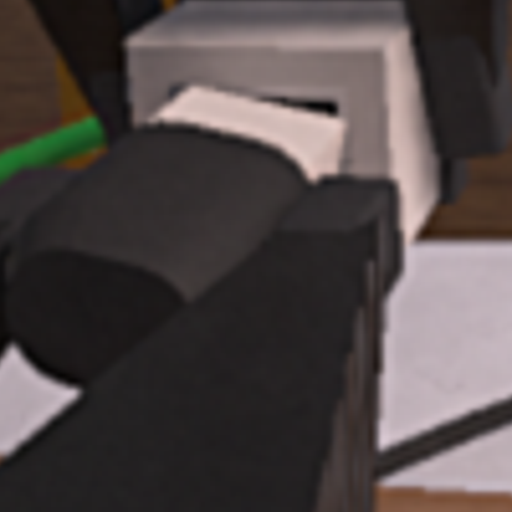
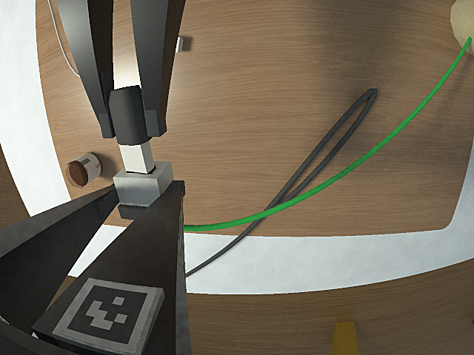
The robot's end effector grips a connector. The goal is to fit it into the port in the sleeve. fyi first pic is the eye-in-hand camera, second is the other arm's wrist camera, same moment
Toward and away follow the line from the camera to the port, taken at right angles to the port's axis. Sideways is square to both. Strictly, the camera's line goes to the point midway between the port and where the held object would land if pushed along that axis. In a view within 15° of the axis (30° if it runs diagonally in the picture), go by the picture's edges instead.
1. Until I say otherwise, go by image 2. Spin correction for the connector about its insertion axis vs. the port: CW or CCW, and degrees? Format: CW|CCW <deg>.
CCW 13
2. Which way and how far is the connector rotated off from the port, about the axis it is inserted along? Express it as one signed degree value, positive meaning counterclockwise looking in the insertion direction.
-13°
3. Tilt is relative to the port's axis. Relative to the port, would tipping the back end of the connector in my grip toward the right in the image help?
Yes
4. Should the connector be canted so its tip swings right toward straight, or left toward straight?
Left
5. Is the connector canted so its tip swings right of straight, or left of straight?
Right
